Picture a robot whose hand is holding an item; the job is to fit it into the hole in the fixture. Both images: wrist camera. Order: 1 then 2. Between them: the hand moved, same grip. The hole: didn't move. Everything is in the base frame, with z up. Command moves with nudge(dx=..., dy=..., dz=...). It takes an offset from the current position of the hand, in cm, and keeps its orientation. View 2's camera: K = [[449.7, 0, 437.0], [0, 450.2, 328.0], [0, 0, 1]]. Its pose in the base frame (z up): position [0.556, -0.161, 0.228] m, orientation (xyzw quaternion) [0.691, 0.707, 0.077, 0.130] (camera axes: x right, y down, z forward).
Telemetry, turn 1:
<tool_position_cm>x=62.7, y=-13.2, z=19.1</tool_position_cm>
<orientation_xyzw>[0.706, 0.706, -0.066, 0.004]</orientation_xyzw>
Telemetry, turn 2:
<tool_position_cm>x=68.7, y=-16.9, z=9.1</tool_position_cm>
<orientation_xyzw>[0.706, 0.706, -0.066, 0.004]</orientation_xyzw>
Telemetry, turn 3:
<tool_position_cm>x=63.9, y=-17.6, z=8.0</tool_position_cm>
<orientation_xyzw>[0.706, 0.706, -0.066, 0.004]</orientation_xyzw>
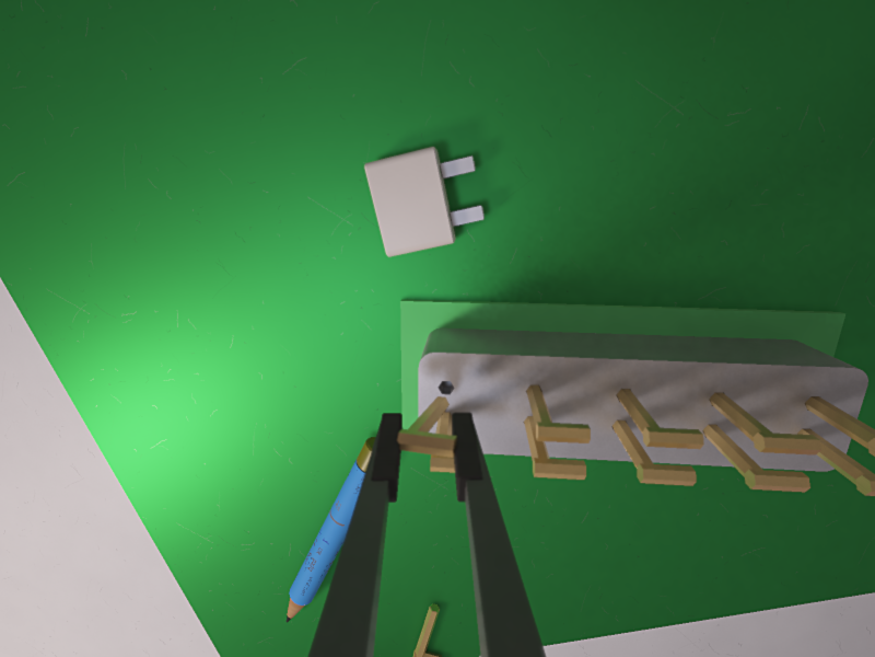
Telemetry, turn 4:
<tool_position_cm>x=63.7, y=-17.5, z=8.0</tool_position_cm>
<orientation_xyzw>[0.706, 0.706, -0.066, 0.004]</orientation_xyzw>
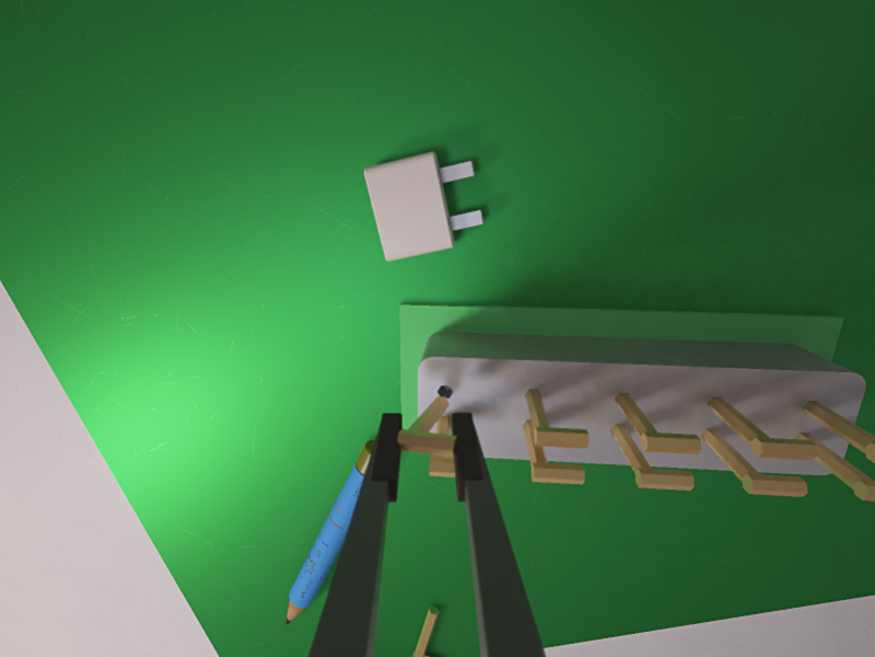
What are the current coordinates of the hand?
x=63.7, y=-17.5, z=8.0
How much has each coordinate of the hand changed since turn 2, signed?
x=-5.0, y=-0.6, z=-1.1
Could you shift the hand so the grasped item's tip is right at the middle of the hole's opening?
nudge(dx=0.0, dy=0.1, dz=-1.2)
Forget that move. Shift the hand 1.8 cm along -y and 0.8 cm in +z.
nudge(dx=0.0, dy=-1.8, dz=0.8)
